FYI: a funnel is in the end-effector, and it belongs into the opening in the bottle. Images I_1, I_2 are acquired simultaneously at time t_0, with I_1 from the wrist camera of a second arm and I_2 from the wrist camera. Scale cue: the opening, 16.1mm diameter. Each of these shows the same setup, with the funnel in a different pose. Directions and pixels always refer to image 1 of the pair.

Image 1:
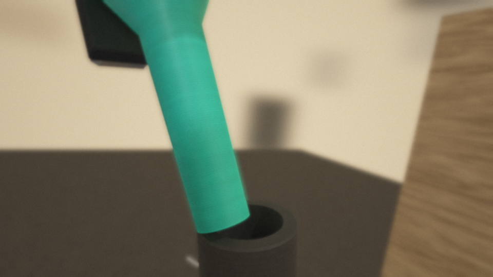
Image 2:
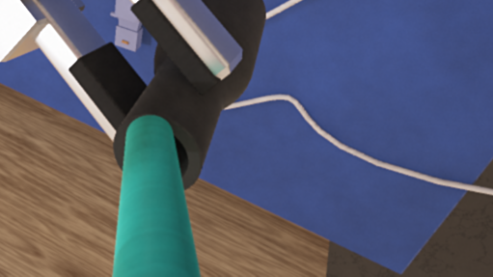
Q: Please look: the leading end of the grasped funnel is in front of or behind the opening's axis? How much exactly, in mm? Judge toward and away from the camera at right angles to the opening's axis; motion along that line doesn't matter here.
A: in front, 5.3 mm
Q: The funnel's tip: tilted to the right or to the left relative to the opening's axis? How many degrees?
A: right, 14 degrees
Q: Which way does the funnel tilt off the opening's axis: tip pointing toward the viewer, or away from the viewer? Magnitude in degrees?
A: toward, 14 degrees
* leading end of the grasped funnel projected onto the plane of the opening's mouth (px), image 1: (224, 233)

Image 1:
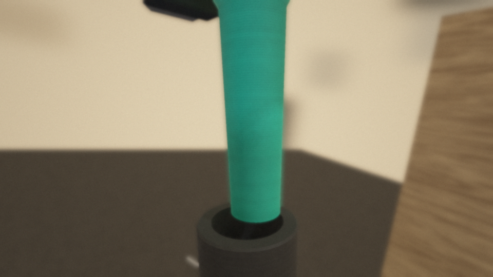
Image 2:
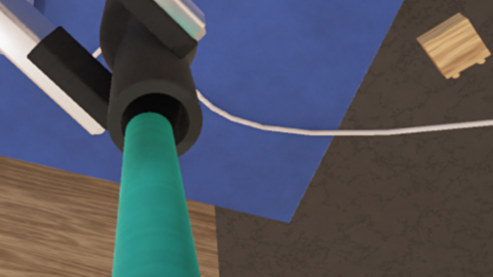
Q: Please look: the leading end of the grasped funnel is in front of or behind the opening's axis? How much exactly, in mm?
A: in front, 0.3 mm
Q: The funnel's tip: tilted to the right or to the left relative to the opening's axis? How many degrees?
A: 0 degrees
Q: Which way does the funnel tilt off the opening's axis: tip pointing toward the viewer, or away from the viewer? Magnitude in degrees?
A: 0 degrees
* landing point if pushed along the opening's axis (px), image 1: (255, 220)

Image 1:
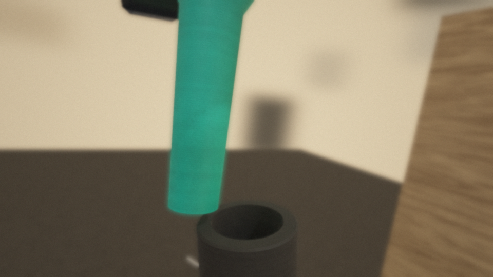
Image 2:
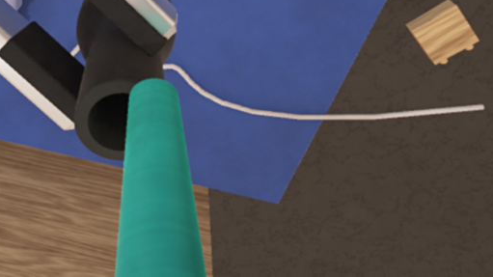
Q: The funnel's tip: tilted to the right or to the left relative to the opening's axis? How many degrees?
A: left, 8 degrees
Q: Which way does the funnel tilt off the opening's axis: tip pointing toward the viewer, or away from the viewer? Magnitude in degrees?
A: toward, 5 degrees
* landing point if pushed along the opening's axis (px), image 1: (194, 223)

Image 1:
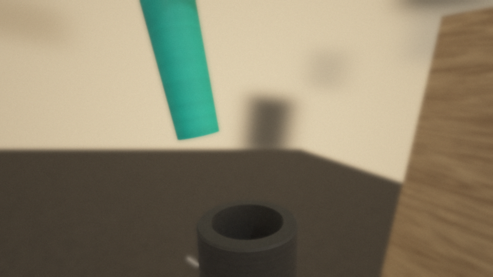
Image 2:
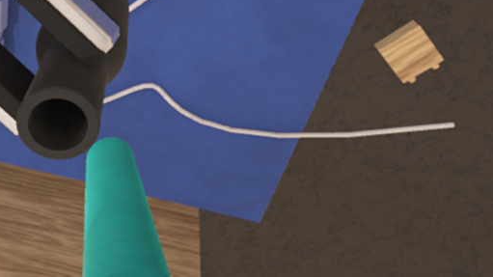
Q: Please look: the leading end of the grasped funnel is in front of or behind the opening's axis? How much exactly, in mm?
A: behind, 10.8 mm
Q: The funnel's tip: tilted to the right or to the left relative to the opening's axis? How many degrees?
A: right, 10 degrees
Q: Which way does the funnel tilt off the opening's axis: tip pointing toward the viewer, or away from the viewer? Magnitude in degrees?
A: toward, 2 degrees
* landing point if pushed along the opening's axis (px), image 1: (202, 203)

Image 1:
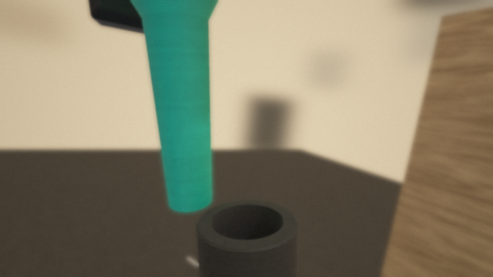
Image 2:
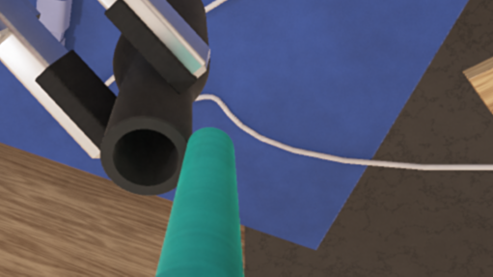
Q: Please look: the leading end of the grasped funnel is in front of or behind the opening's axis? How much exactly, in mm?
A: behind, 9.3 mm
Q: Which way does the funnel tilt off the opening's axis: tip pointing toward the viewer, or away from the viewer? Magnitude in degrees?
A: away, 6 degrees
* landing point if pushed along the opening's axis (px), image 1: (191, 206)

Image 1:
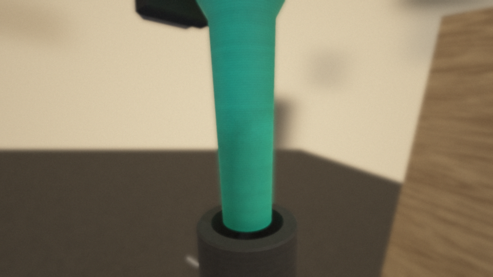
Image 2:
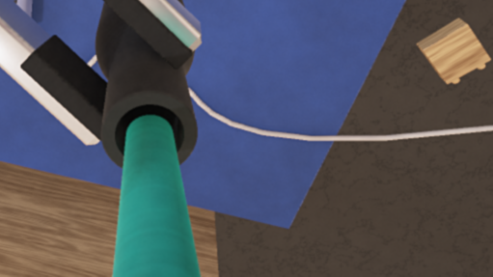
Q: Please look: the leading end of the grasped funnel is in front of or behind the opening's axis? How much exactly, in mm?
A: 0.0 mm
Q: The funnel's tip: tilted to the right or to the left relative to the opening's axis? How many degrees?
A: 0 degrees
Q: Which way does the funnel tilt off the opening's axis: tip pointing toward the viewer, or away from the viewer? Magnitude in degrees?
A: 0 degrees
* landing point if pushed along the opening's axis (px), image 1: (247, 219)
